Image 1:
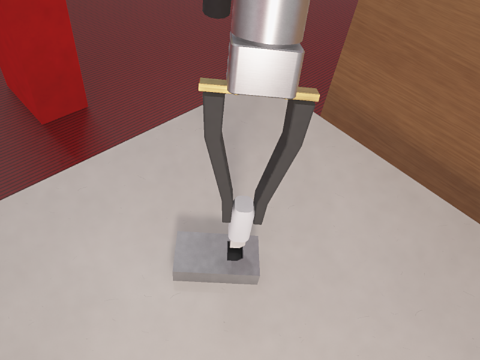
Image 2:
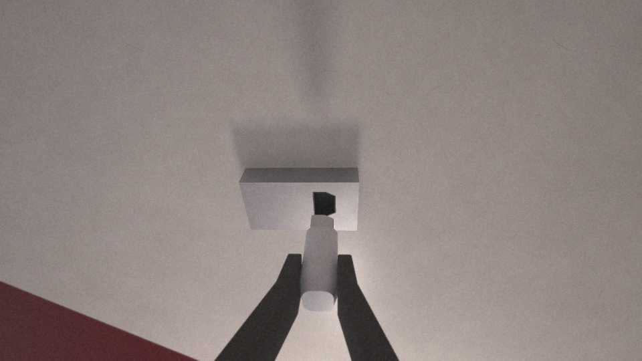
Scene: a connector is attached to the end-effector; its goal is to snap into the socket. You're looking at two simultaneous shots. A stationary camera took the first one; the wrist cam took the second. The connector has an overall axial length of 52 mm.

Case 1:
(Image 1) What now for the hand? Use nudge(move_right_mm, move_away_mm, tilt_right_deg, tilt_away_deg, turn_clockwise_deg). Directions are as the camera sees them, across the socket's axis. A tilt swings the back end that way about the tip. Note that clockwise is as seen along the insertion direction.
nudge(0.0, 0.0, 0, 0, 0)
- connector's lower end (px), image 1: (237, 238)
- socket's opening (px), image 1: (235, 250)
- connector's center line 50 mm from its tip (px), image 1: (243, 205)
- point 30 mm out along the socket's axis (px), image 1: (238, 233)
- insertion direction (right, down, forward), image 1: [-0.11, 0.66, 0.74]
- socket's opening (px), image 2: (324, 204)
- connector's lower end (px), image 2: (323, 226)
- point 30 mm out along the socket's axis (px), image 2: (322, 236)
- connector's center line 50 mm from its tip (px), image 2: (318, 297)
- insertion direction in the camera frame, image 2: [0.05, -0.59, 0.81]
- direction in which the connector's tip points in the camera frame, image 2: [0.05, -0.59, 0.81]
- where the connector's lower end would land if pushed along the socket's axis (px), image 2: (324, 204)
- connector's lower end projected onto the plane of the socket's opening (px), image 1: (235, 250)
